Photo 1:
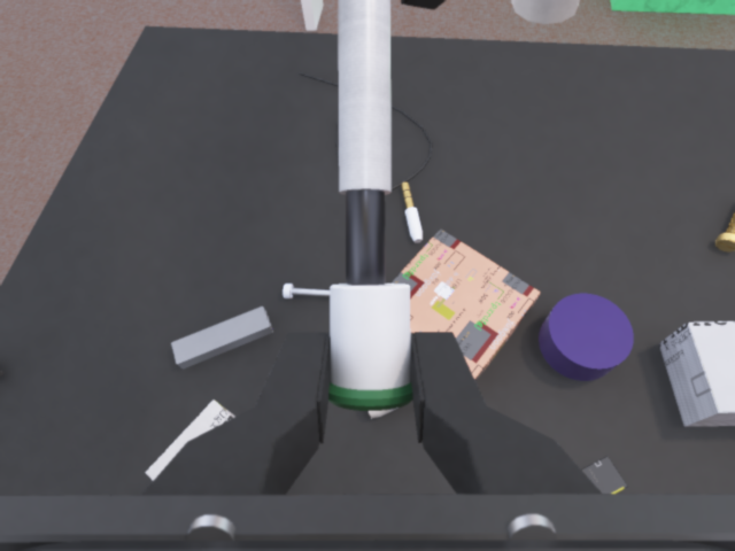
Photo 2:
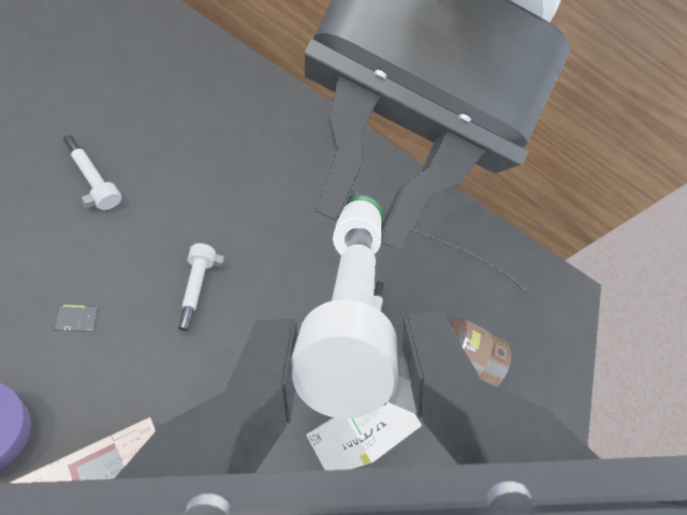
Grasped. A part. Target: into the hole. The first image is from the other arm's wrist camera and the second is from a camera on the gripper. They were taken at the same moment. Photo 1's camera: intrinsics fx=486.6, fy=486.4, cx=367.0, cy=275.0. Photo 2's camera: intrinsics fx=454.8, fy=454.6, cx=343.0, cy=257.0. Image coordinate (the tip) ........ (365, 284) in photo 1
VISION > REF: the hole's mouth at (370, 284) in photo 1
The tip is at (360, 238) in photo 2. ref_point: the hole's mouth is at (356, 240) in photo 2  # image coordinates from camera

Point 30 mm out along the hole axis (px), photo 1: (369, 140)
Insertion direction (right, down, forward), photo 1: [0.00, 1.00, 0.02]
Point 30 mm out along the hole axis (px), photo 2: (351, 277)
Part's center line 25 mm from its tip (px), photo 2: (356, 268)
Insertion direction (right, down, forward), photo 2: [0.08, -0.40, 0.91]
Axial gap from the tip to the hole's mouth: 0.1 mm
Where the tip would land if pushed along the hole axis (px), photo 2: (360, 238)
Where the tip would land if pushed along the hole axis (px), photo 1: (365, 285)
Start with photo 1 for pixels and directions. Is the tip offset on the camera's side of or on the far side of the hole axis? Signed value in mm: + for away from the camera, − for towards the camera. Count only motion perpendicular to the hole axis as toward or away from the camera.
-1.3
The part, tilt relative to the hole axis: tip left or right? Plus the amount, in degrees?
0°
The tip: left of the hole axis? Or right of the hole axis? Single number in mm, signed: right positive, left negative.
-0.9
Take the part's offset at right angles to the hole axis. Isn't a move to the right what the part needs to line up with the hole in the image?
Yes
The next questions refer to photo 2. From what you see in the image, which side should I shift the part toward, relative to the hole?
The left
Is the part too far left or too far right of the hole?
right
